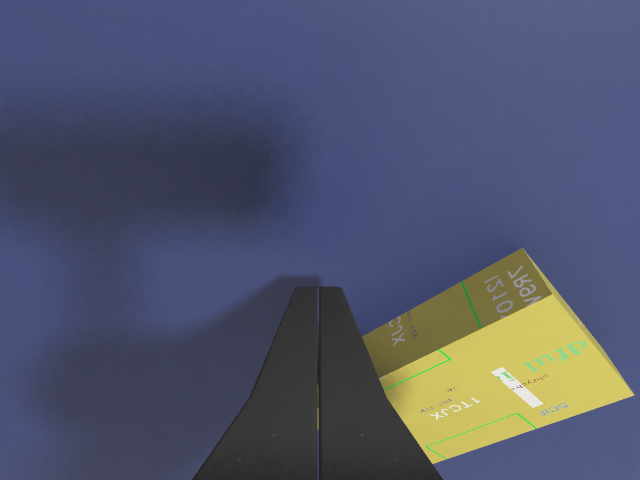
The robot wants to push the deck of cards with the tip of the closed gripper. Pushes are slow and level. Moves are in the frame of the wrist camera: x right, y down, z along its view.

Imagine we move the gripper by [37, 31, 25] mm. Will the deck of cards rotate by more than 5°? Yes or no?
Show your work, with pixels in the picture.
The push goes from [318, 292] to [425, 371].
In the picture, it goes mostly right.
The center of mass is at [451, 382]. Projected to the push's height, it's at [453, 389].
The push's line passes through the center of mass.
Pushing right, through the center of mass, slides it with almost no turn.
Answer: No
